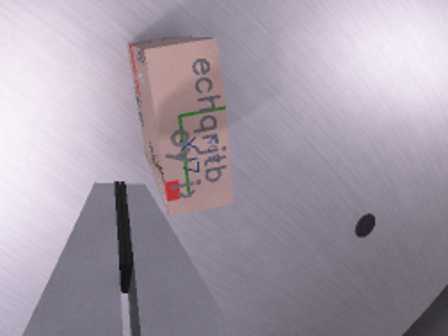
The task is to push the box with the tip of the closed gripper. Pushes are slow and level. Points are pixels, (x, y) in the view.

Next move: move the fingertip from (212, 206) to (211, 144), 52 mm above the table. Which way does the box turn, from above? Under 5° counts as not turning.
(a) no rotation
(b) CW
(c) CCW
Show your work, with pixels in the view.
In the view, it goes mostly up.
The center of mass is at (173, 111). Projected to the push's height, it's at (178, 116).
The push's line passes right of the center of mass.
Pushing up, right of the center of mass, turns it counterclockwise.
Answer: c
